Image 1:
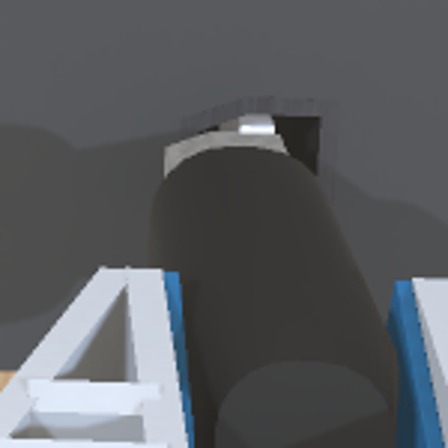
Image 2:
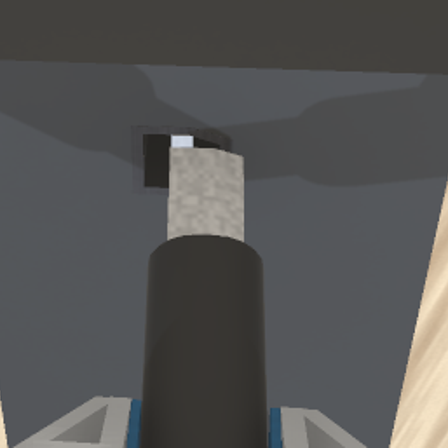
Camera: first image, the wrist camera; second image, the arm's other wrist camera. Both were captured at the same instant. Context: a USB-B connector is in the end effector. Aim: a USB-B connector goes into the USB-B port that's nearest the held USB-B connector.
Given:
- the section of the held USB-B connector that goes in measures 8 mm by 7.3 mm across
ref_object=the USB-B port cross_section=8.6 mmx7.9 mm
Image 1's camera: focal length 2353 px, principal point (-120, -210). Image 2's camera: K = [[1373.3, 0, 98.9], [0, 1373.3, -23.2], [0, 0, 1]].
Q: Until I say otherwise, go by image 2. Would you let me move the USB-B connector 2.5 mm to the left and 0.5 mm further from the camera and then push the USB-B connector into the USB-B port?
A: Not yet. Tilt the USB-B connector's tail end 2 deg nearer to the camera, pivoting on its leading end. Then make that move, and push it straight in.
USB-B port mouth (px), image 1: (256, 177)
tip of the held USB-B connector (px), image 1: (219, 189)
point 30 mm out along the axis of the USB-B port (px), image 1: (324, 373)
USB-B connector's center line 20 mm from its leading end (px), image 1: (252, 299)
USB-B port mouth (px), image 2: (181, 162)
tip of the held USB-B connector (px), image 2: (206, 170)
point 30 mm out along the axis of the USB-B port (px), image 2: (170, 430)
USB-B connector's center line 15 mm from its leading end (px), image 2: (204, 299)
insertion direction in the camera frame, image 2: [0.08, -0.68, 0.73]
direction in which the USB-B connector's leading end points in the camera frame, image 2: [0.06, -0.71, 0.70]
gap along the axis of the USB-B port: 1.4 mm
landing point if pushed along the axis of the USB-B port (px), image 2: (206, 160)
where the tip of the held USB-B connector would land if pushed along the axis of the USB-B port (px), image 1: (217, 182)
